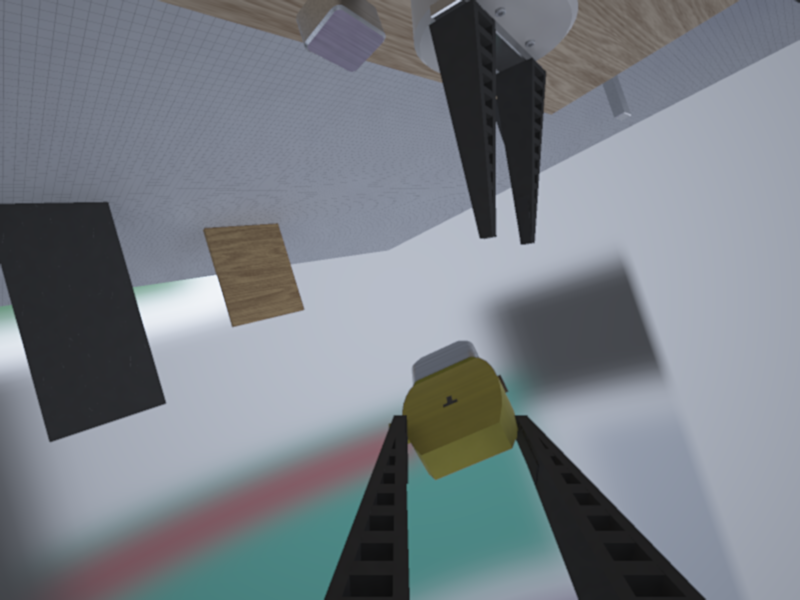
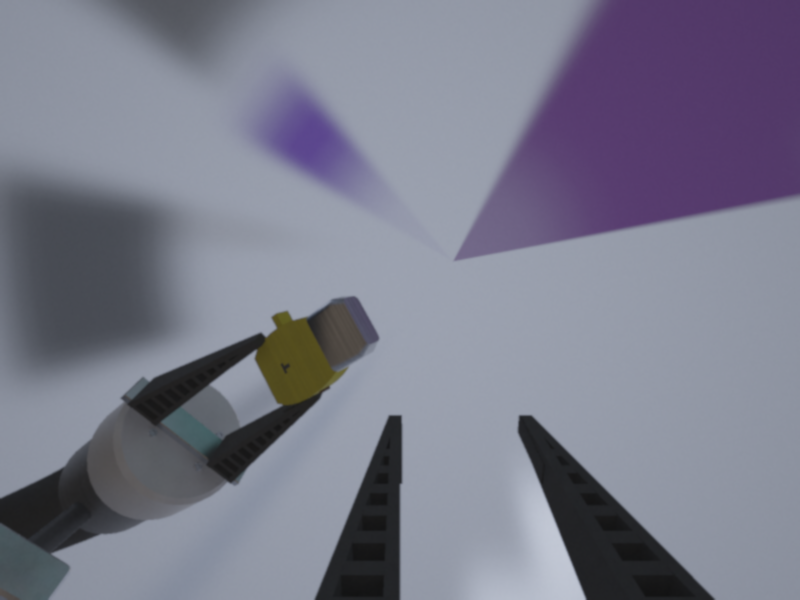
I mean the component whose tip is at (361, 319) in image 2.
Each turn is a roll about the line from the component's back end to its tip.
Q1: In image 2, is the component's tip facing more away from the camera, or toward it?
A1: Toward
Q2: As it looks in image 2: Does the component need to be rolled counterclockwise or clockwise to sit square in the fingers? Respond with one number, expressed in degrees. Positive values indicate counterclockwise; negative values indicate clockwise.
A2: 27
